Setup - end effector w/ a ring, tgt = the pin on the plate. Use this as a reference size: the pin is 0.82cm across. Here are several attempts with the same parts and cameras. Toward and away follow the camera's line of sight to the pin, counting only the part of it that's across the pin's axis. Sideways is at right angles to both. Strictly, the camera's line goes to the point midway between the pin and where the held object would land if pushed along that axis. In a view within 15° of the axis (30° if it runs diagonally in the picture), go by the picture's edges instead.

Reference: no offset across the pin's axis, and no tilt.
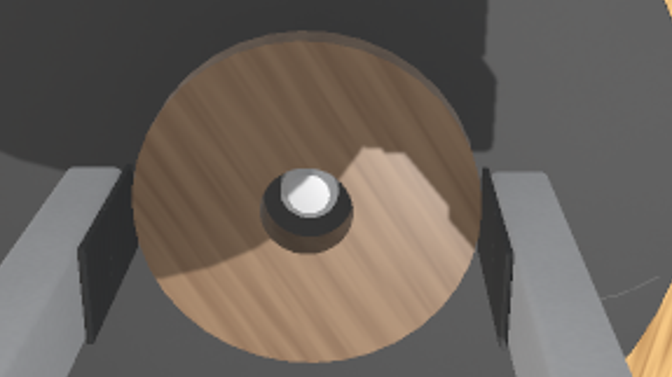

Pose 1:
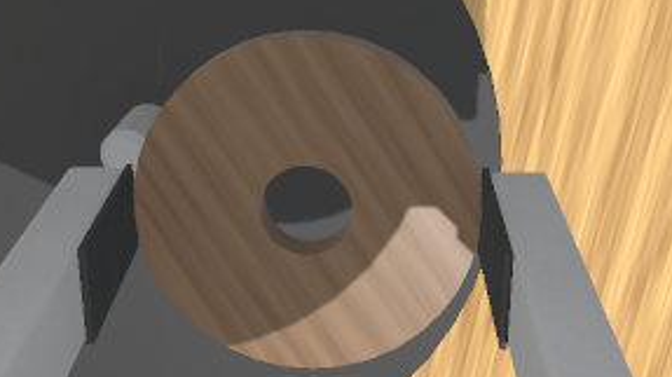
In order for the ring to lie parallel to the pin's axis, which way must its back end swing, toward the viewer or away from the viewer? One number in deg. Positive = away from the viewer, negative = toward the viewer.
-1
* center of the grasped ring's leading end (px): (309, 197)
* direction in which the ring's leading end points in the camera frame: [0.06, -0.31, 0.95]

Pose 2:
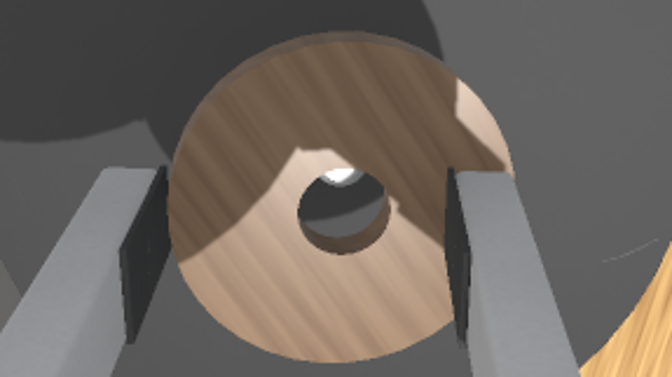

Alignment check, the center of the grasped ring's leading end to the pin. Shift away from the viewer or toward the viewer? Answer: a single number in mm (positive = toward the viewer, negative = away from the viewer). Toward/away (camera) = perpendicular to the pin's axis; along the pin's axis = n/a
+0.7

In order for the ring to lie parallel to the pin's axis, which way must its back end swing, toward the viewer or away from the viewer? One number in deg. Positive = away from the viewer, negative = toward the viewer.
-1
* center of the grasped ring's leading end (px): (339, 196)
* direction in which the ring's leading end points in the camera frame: [-0.12, -0.39, 0.91]

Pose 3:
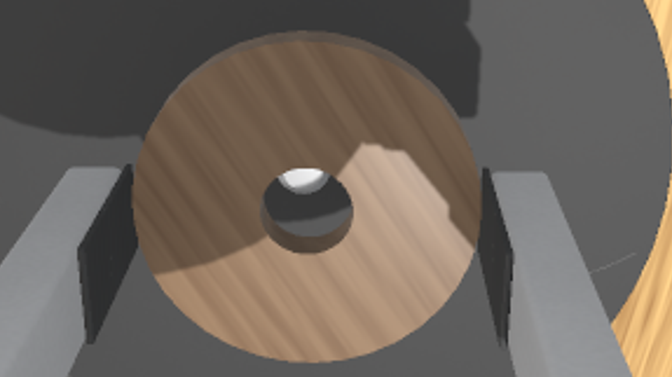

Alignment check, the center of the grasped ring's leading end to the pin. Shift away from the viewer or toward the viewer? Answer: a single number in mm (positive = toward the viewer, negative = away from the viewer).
-0.6

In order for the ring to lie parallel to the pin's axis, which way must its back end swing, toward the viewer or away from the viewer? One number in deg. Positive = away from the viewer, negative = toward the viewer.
0
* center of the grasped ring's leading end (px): (308, 195)
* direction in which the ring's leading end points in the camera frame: [0.02, -0.39, 0.92]

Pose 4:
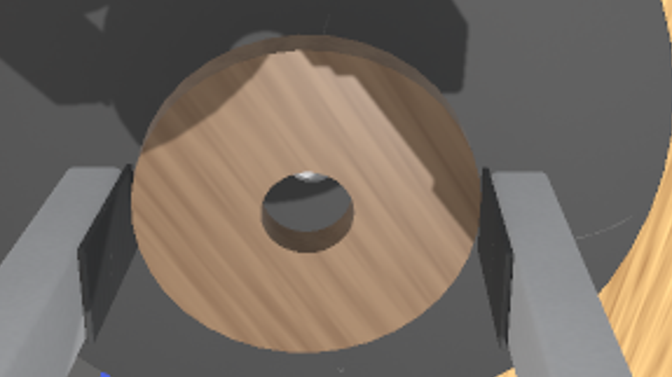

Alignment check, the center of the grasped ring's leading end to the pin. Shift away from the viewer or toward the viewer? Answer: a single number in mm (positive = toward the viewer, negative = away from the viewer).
+0.4

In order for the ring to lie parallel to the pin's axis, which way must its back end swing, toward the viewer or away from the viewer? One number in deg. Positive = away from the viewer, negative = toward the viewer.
0
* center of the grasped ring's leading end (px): (306, 192)
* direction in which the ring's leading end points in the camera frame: [-0.05, -0.50, 0.87]

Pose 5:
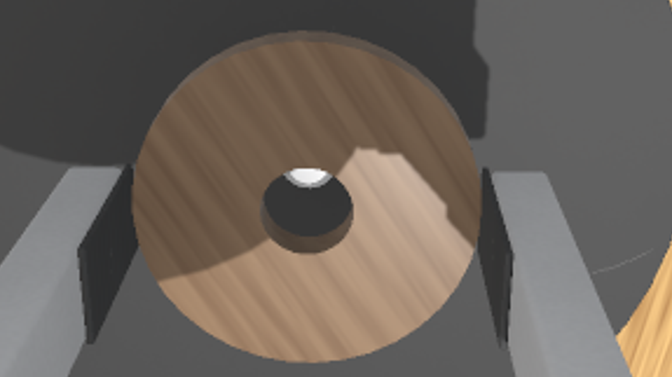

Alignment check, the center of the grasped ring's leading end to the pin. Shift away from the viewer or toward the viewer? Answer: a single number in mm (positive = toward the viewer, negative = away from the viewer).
+3.1

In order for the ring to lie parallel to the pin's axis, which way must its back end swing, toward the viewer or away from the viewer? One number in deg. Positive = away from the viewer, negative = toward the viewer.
0
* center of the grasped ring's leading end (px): (308, 195)
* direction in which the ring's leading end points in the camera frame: [0.01, -0.39, 0.92]
